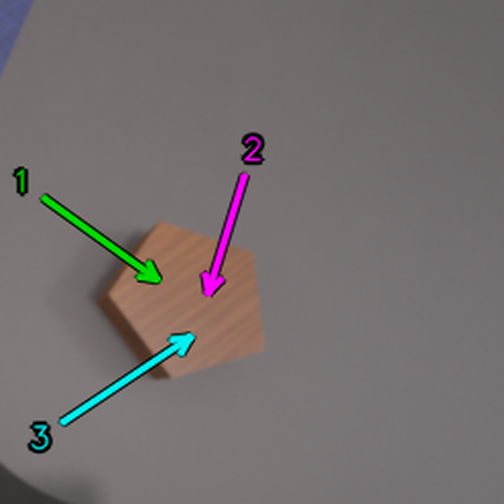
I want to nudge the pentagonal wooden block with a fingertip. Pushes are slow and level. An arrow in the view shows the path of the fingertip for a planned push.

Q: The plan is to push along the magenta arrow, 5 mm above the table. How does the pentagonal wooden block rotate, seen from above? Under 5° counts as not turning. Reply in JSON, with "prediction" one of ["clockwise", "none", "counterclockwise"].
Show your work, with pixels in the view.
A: The push goes from [244, 176] to [208, 292].
In the view, it goes mostly down.
The center of mass is at [181, 301]. Projected to the push's height, it's at [177, 303].
The push's line passes right of the center of mass.
Pushing down, right of the center of mass, turns it clockwise.
Answer: {"prediction": "clockwise"}
